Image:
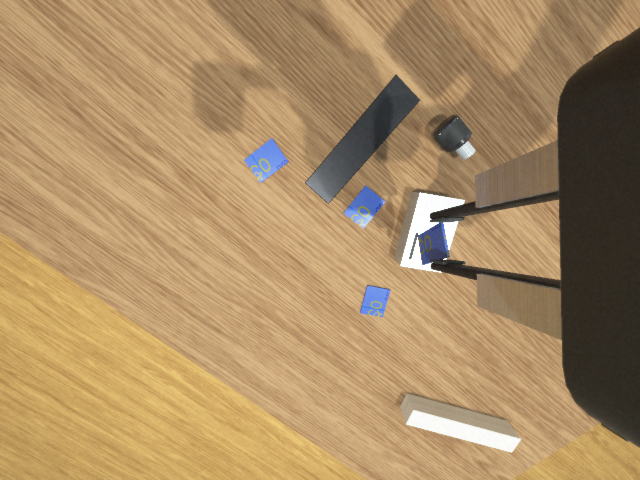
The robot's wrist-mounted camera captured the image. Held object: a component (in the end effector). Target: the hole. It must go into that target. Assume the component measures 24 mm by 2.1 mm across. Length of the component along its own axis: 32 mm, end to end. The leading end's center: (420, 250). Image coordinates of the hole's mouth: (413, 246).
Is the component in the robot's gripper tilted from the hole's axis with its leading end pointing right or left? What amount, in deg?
left, 5 degrees
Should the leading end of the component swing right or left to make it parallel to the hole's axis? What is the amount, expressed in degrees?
right, 5 degrees
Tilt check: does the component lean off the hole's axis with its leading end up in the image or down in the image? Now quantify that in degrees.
down, 30 degrees
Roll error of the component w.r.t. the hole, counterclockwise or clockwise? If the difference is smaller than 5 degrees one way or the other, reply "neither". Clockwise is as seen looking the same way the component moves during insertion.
counterclockwise
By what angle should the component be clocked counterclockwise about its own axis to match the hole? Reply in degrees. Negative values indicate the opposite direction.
-10
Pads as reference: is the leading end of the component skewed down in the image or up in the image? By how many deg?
down, 15 degrees
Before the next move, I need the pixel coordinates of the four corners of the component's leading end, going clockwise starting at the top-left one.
(417, 235), (419, 235), (424, 265), (421, 265)
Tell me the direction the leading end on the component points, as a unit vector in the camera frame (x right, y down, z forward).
[-0.07, 0.27, 0.96]
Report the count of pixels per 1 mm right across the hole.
1.1
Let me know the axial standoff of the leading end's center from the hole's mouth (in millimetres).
20.1 mm
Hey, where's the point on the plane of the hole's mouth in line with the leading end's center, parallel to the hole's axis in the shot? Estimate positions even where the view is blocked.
(411, 243)
